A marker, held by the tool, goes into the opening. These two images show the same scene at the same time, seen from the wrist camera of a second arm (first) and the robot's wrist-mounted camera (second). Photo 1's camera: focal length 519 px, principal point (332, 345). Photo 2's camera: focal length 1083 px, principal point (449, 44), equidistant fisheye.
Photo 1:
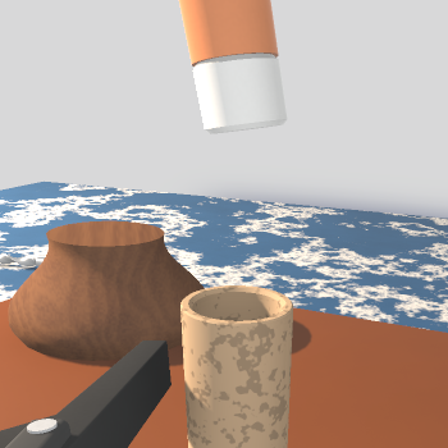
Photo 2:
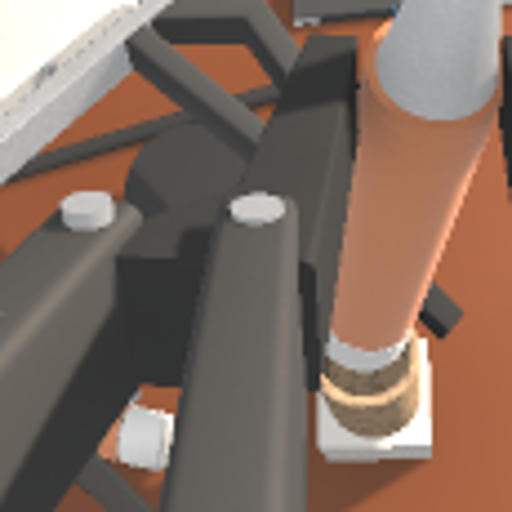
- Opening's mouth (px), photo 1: (238, 302)
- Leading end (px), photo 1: (247, 129)
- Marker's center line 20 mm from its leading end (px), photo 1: (229, 25)
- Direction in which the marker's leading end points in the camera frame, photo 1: [0.12, 0.91, 0.39]
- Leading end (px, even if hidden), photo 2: (362, 330)
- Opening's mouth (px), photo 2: (362, 352)
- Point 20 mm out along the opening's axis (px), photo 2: (357, 333)
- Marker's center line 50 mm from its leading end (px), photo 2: (391, 225)
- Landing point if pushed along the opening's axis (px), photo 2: (372, 369)
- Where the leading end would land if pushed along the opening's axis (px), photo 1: (246, 297)

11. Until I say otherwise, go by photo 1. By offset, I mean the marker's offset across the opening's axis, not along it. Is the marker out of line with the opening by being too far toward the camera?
No

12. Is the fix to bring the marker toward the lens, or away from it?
Toward the lens, 4.2 mm.

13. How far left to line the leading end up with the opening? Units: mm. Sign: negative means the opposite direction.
+2.2

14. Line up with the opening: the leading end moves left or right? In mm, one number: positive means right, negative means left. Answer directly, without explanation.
-2.2

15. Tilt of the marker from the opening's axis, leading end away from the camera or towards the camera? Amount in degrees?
Towards, 4°

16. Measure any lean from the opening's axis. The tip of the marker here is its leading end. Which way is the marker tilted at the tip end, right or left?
Right

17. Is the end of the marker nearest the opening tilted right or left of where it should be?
right

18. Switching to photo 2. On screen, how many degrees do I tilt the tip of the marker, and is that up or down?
7°, up

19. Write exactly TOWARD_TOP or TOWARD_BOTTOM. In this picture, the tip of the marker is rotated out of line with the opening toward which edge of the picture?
TOWARD_BOTTOM
